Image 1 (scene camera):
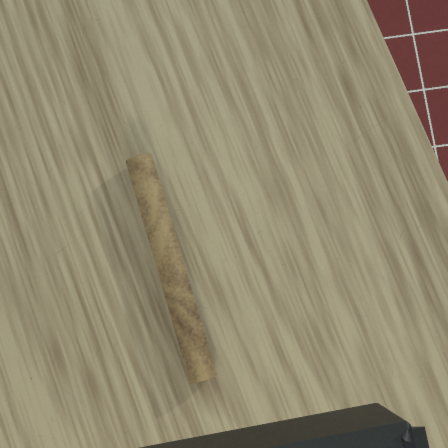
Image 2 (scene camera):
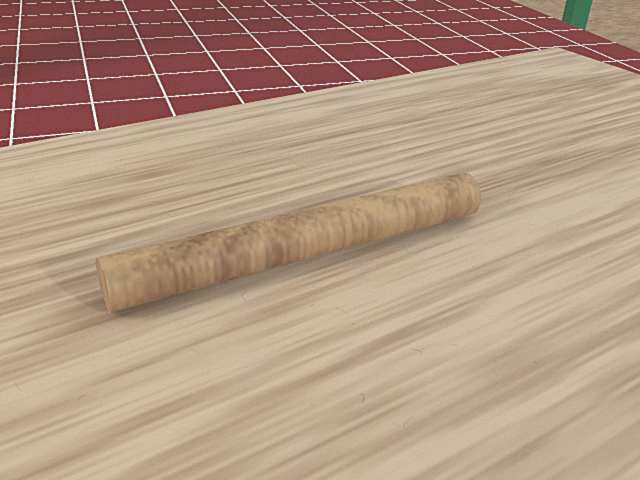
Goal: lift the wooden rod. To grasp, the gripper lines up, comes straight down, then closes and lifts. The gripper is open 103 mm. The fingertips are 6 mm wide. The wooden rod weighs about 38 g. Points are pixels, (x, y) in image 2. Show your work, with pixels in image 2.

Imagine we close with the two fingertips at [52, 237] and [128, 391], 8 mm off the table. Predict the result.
Way in: clear.
Between the pads: nothing. They close 5 mm to the side of it.
Answer: The fingers miss it, and close on air.
